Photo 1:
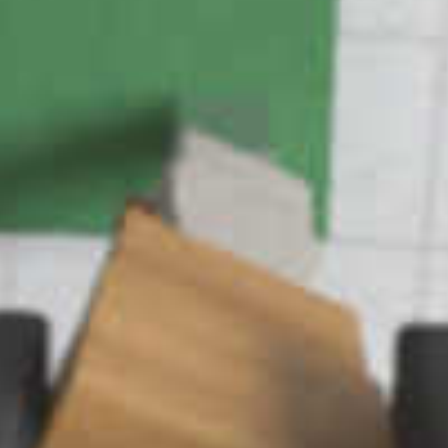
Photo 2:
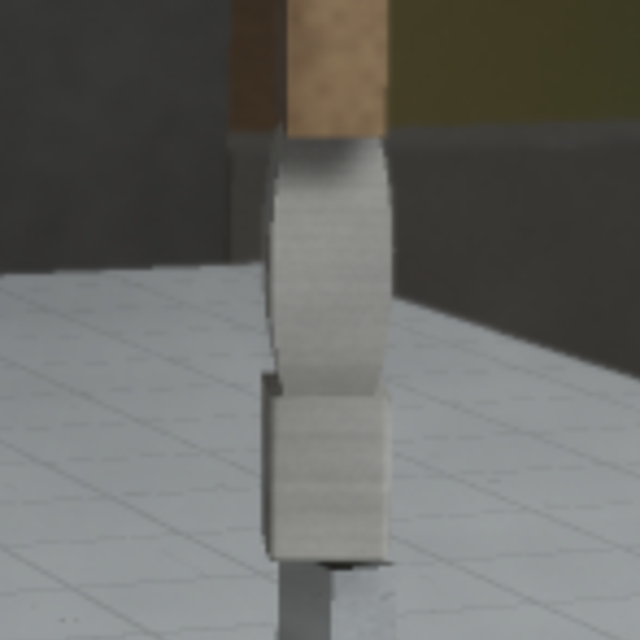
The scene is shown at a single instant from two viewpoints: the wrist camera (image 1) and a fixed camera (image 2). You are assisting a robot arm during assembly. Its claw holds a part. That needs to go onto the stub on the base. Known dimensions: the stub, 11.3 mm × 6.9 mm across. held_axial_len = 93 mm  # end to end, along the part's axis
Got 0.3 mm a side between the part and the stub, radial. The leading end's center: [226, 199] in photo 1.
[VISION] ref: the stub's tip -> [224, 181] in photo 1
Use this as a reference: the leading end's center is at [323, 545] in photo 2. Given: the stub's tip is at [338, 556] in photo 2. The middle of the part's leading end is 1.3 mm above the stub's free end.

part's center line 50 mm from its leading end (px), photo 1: [222, 332]
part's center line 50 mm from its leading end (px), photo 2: [329, 18]
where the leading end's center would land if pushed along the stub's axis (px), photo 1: [226, 196]
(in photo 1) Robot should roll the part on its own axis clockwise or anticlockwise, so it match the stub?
anticlockwise
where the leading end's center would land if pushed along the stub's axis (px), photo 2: [322, 558]
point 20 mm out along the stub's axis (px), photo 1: [226, 223]
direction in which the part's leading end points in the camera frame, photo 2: [0.00, 0.98, 0.22]
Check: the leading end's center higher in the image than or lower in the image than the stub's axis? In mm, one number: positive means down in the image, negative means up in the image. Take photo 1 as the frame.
1.8
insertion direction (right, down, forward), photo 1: [-0.03, -0.31, 0.95]
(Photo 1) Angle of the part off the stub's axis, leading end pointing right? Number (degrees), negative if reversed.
1
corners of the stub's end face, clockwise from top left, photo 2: [279, 547], [343, 542], [397, 565], [332, 570]
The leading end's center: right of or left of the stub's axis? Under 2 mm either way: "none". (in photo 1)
none
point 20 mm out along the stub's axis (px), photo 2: [344, 349]
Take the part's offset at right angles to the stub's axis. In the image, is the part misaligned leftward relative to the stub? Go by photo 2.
Yes
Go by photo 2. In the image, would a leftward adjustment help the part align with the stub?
No
